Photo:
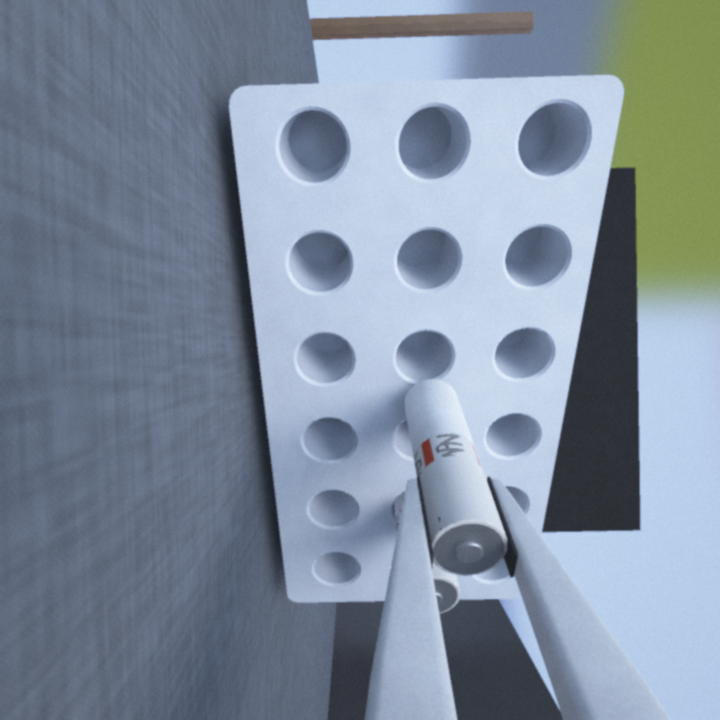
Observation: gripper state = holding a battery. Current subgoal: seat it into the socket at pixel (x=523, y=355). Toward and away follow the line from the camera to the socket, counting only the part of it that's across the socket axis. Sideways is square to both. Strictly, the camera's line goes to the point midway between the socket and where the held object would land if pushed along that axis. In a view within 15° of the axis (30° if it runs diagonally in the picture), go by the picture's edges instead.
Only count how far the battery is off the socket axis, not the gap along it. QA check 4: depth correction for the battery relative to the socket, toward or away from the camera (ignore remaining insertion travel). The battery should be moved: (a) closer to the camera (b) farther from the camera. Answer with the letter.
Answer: a

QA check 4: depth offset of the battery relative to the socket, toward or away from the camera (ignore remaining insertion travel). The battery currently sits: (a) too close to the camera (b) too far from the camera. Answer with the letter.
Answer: b

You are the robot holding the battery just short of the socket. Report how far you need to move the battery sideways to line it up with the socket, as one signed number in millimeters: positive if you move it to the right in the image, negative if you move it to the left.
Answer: +34.8 mm

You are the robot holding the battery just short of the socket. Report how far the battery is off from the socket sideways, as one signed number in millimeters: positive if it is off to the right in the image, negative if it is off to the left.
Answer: -34.8 mm

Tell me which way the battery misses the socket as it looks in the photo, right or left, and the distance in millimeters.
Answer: Left, 34.8 millimeters
